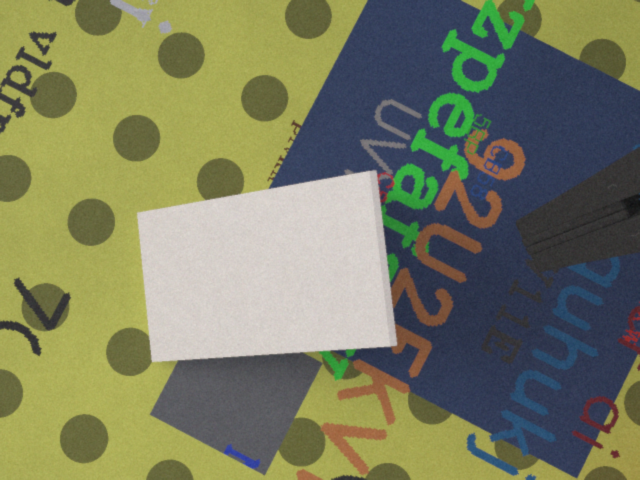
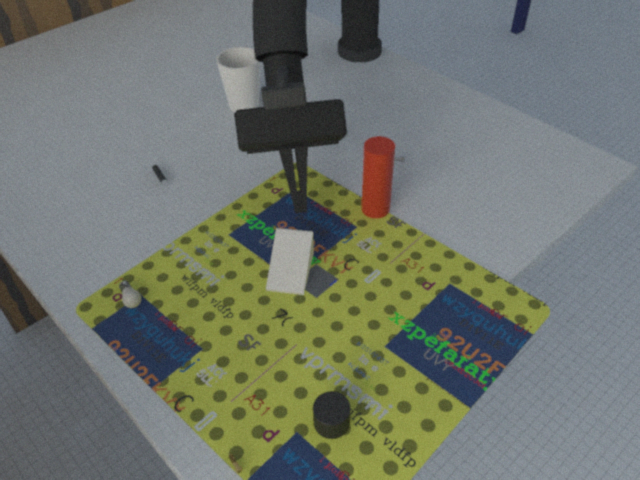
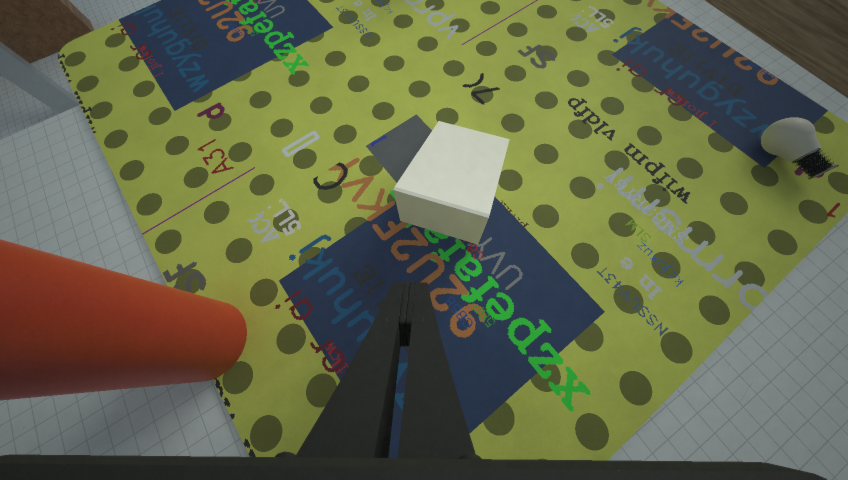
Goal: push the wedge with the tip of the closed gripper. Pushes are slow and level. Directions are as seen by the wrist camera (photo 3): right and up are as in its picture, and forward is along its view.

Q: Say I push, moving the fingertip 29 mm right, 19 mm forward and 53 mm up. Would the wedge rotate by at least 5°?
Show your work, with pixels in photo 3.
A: The push goes from (410, 292) to (464, 187).
In photo 3, it goes mostly up.
The center of mass is at (453, 183). Projected to the push's height, it's at (454, 168).
The push's line passes right of the center of mass.
Pushing up, right of the center of mass, turns it counterclockwise.
Answer: Yes.
